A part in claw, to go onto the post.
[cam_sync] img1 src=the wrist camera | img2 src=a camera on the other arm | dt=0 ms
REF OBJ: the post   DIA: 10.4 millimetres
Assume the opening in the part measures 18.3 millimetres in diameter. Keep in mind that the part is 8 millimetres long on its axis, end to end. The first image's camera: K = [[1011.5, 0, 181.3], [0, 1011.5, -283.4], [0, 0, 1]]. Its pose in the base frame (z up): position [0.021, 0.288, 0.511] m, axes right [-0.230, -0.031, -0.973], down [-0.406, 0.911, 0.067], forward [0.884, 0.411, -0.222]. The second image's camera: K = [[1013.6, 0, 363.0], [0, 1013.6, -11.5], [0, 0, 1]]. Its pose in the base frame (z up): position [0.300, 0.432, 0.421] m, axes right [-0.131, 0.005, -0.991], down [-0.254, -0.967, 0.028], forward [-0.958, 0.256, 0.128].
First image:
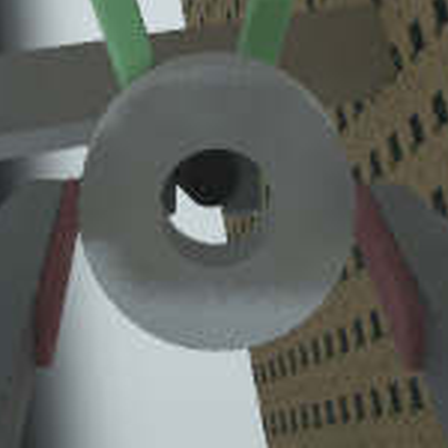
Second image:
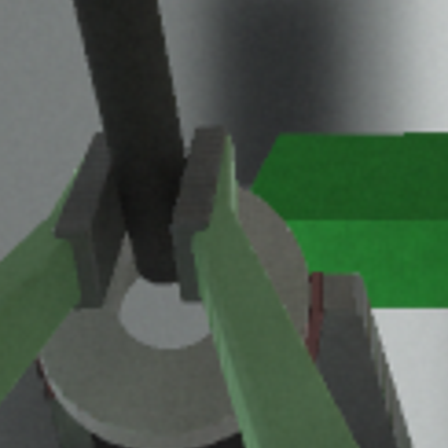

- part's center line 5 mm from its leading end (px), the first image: [216, 199]
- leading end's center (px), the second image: [173, 292]
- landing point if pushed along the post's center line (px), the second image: [166, 258]
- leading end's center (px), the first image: [215, 186]
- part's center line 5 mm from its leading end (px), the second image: [174, 306]
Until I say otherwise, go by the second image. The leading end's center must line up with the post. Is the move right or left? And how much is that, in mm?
0.5 mm right
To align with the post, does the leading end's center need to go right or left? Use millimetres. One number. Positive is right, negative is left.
0.5
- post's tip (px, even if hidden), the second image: [170, 262]
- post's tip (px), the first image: [211, 175]
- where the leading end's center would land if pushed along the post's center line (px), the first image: [207, 180]
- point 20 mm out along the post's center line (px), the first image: [233, 192]
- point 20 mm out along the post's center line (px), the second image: [187, 344]
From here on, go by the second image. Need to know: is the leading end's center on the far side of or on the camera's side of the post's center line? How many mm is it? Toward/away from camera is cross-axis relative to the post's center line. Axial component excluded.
0.9 mm to the far side
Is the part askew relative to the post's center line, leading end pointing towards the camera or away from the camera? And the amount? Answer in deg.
17° towards
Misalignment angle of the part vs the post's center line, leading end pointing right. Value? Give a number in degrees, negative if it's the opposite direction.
3
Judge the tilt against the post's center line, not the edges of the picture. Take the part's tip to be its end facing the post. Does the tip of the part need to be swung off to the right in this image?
No.
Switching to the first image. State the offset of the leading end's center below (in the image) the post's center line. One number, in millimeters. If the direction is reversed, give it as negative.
0.7
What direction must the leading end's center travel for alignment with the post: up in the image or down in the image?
up
